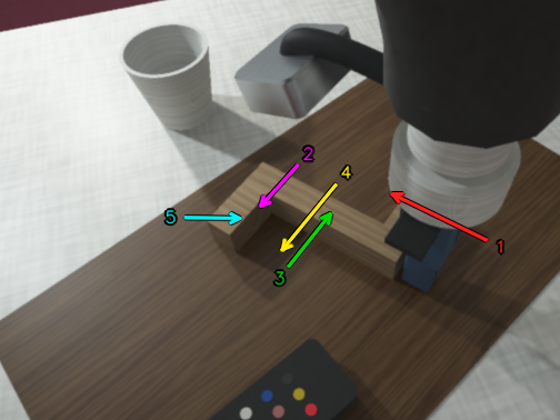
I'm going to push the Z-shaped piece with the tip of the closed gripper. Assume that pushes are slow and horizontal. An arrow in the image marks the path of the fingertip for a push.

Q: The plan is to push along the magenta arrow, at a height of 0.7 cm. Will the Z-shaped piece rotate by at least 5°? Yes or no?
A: Yes
